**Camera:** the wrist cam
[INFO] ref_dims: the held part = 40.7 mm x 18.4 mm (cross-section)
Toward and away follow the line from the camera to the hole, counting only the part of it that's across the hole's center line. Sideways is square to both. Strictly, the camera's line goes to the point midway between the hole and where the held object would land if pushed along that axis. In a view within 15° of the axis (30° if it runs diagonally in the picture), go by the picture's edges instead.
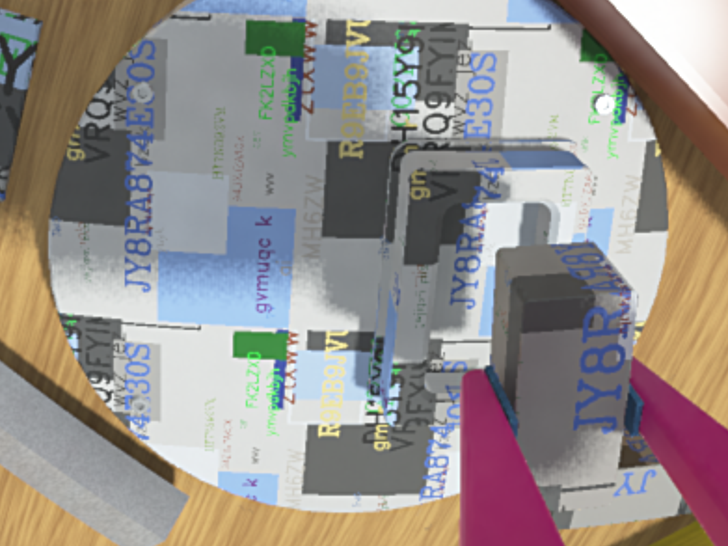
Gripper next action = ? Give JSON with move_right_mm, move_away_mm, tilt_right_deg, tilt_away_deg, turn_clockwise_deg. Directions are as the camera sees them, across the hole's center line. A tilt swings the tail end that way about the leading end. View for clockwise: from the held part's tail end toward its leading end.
{"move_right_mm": -5.1, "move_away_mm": 1.0, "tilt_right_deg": 1, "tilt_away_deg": 5, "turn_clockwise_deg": 3}

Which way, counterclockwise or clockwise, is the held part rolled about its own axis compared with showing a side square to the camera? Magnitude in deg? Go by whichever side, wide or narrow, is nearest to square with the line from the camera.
clockwise, 26.4 degrees

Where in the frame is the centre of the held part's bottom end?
(539, 346)

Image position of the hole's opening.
(488, 305)

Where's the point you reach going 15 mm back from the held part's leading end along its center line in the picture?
(557, 383)

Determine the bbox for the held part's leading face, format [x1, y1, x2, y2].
[483, 240, 596, 443]

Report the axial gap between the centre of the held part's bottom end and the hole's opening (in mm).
24.7 mm

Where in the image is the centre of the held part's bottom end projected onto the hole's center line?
(516, 363)

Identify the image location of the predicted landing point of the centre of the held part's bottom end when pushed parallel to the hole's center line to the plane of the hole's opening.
(509, 290)
